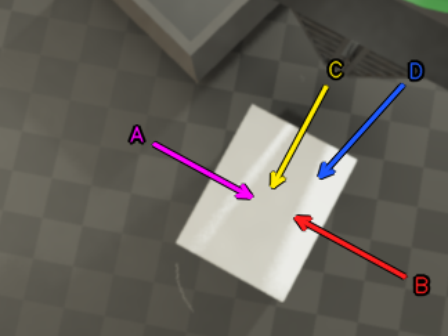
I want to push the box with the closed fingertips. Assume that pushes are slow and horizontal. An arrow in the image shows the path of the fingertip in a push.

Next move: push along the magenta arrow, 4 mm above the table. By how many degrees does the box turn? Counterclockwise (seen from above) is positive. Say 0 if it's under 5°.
0
